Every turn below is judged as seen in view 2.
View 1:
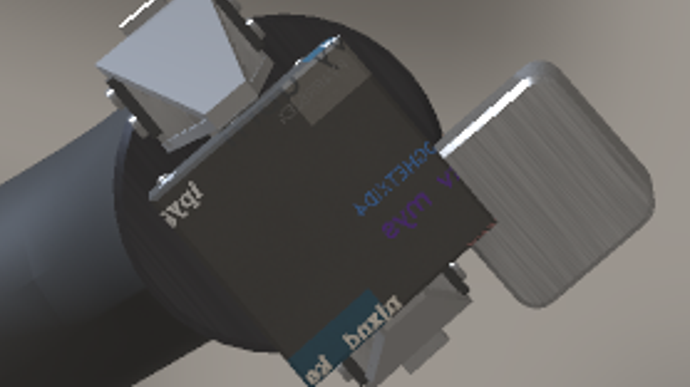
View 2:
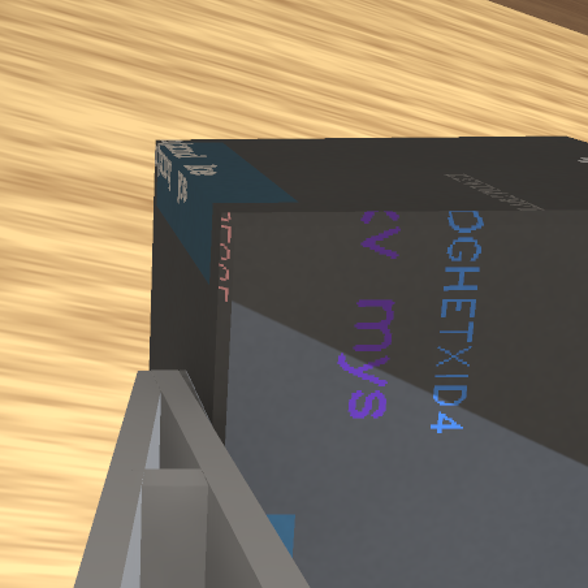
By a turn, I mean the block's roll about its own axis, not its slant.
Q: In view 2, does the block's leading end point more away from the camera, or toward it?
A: away
